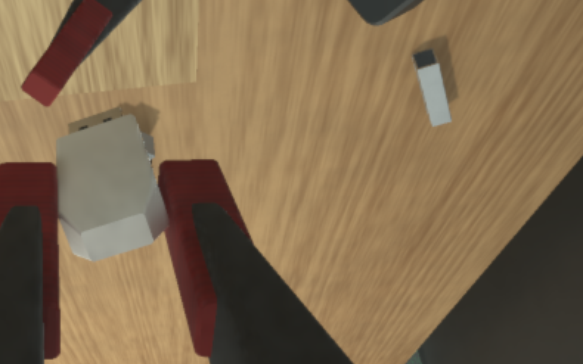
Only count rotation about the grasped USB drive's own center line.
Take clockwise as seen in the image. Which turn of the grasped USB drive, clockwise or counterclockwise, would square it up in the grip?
clockwise

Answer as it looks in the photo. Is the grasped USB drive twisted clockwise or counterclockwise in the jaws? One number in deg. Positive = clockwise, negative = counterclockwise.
-19
